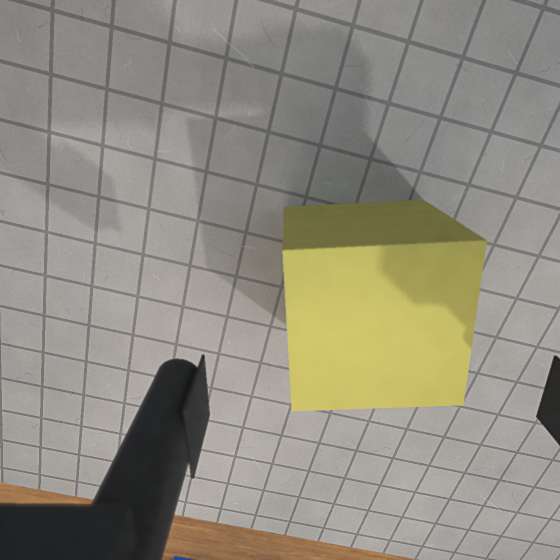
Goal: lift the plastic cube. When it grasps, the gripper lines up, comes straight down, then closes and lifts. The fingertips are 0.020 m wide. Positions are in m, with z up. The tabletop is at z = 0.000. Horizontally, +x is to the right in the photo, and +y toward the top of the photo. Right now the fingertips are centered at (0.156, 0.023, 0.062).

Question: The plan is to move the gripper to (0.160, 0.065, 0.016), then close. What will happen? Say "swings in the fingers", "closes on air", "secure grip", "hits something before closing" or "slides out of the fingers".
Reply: secure grip

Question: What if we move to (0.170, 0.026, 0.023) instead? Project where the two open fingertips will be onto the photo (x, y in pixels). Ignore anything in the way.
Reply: (265, 309) and (519, 310)

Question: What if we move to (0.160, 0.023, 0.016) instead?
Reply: (238, 308) and (479, 308)

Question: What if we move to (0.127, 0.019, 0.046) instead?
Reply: (123, 362) and (412, 363)

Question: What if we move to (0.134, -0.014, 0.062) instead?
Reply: (144, 486) and (439, 488)
